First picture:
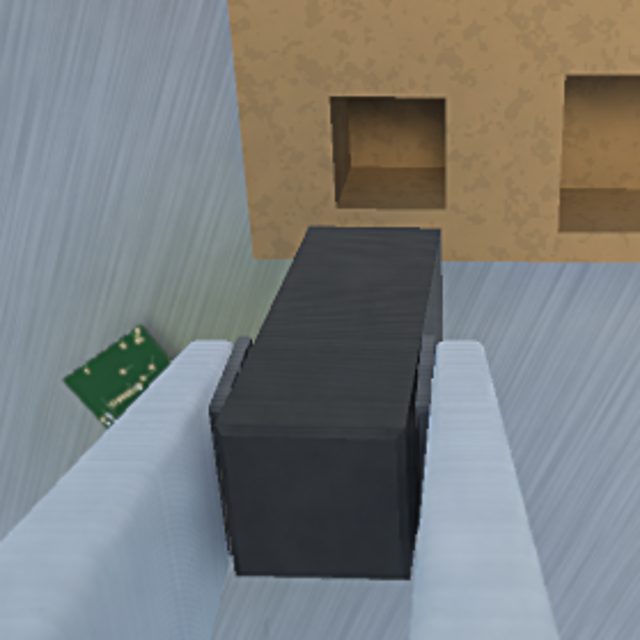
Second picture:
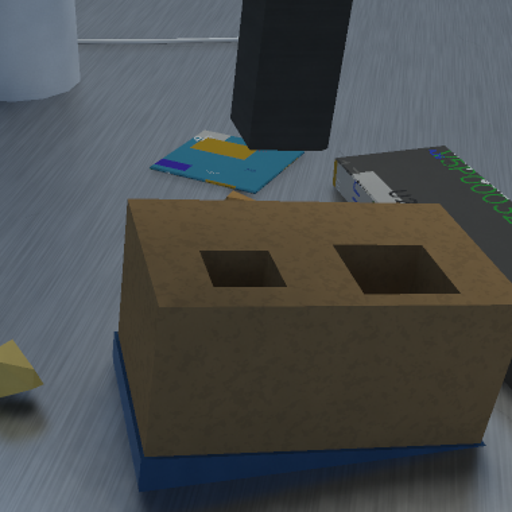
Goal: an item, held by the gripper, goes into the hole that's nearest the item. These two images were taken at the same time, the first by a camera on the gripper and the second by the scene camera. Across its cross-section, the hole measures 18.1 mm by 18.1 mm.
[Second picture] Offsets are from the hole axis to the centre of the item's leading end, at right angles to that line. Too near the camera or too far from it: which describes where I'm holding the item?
Too near the camera.
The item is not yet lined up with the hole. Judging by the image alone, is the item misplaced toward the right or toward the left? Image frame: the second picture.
Toward the right
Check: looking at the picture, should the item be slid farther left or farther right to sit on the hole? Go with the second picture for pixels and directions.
Farther left
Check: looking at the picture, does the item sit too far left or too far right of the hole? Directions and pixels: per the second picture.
Too far right
